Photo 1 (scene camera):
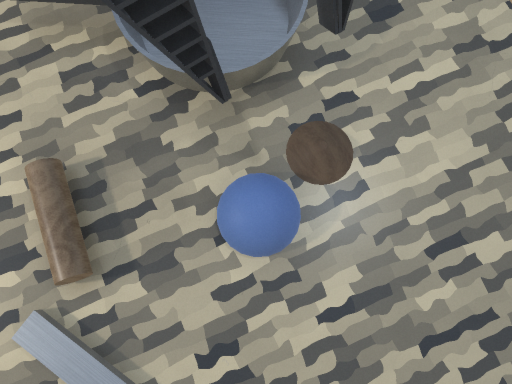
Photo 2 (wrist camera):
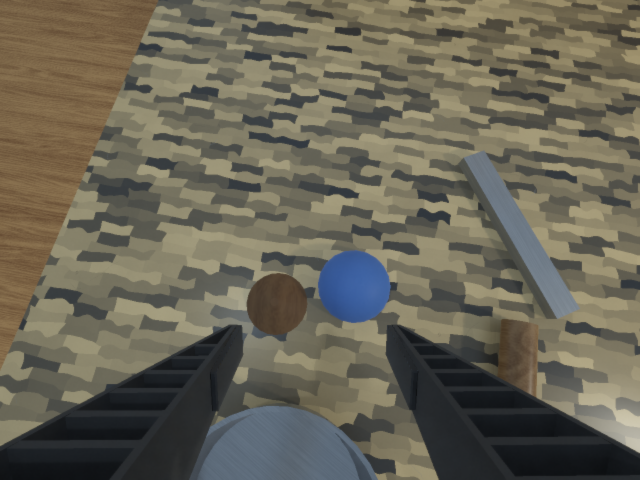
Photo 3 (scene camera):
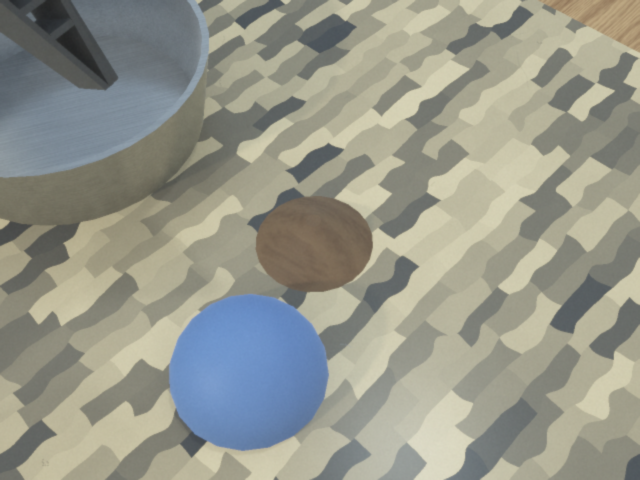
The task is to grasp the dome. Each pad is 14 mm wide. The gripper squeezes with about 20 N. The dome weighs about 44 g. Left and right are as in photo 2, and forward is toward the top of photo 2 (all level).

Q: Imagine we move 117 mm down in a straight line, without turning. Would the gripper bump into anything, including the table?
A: No
